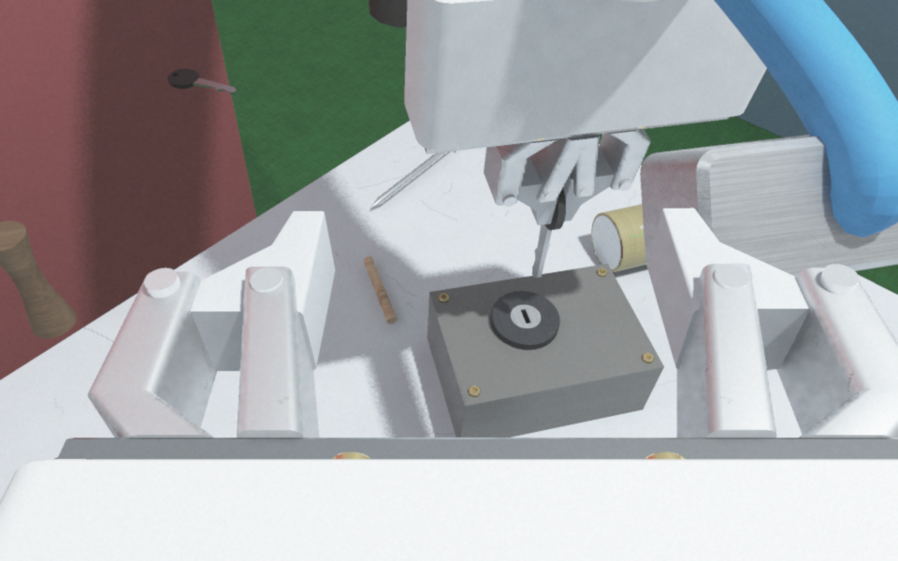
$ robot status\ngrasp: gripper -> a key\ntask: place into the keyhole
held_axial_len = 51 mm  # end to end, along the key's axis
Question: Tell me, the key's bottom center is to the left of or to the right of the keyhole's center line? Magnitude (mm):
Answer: 0.2 mm right
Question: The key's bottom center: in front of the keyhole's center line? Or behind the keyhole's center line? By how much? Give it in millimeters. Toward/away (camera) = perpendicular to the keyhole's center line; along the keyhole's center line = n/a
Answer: 0.6 mm in front
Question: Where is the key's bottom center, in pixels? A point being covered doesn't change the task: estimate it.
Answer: [535, 275]
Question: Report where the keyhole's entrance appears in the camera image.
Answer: [525, 316]
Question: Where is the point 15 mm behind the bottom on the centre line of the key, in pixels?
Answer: [540, 250]
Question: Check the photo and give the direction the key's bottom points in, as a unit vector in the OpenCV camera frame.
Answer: [-0.05, 0.66, 0.75]
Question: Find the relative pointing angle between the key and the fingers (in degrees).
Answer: 5.2
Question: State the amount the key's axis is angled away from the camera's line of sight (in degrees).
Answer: 43.2
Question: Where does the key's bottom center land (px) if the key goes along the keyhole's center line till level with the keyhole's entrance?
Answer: [525, 317]
